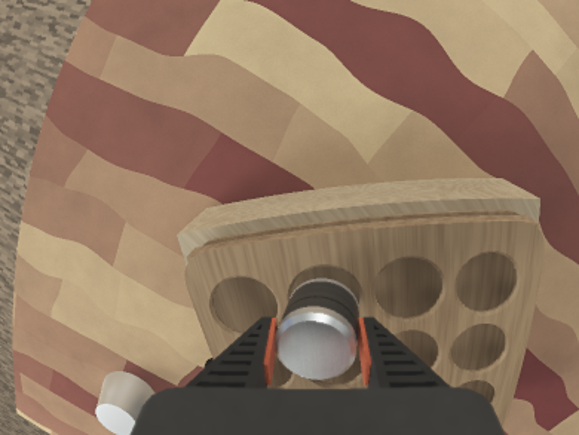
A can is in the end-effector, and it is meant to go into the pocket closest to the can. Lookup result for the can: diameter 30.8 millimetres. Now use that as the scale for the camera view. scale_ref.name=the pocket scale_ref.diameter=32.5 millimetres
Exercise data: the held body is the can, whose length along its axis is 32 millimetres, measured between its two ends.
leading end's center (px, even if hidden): x=324, y=308
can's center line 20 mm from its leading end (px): x=318, y=333
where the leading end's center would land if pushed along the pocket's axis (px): x=324, y=295
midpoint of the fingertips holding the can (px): x=317, y=327
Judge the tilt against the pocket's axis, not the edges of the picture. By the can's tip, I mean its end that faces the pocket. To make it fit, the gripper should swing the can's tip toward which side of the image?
Left
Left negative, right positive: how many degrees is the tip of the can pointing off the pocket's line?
5.3°
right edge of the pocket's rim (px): x=360, y=300
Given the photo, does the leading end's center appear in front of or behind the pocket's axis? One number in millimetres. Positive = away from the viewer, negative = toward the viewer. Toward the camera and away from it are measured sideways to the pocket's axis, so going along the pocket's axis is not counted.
-1.9
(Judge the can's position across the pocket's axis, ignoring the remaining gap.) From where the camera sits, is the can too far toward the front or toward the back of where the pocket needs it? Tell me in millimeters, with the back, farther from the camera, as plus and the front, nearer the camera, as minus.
-1.9 mm
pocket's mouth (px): x=325, y=299
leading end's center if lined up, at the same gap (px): x=324, y=311
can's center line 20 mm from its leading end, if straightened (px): x=322, y=334
